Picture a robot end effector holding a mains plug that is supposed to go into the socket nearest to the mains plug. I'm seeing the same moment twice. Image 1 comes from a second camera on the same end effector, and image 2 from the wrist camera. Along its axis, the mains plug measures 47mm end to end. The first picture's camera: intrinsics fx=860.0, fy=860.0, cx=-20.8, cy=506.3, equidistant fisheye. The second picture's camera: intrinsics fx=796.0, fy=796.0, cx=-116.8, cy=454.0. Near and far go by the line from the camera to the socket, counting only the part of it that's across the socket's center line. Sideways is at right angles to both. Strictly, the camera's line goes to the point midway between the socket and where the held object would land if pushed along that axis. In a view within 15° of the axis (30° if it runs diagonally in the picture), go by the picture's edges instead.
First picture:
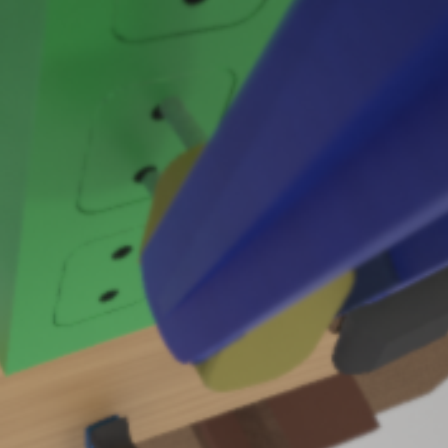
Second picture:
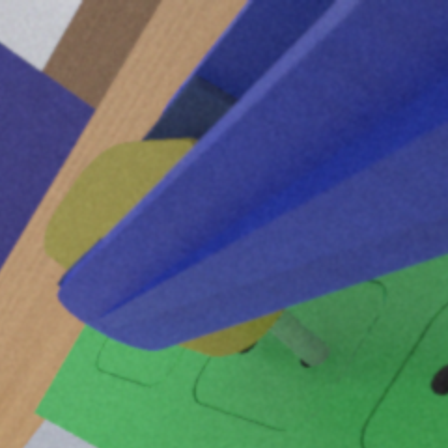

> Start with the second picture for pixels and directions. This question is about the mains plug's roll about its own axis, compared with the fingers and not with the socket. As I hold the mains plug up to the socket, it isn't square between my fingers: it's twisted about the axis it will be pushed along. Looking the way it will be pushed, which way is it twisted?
Clockwise

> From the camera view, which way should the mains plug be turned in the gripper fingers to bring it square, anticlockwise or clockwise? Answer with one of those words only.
anticlockwise

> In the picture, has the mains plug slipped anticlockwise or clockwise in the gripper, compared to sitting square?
clockwise

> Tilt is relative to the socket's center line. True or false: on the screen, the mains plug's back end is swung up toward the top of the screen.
True

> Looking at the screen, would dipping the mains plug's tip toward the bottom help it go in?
No

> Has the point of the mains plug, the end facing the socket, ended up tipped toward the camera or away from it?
Away from it

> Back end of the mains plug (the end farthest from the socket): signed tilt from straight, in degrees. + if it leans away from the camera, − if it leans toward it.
-5°

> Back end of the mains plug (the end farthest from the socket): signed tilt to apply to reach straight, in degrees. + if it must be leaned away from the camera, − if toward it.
5°

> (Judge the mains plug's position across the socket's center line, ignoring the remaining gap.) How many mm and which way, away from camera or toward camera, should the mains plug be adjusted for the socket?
2.2 mm away from the camera.

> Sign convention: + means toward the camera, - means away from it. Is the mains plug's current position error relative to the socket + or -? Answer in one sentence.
The error is +.
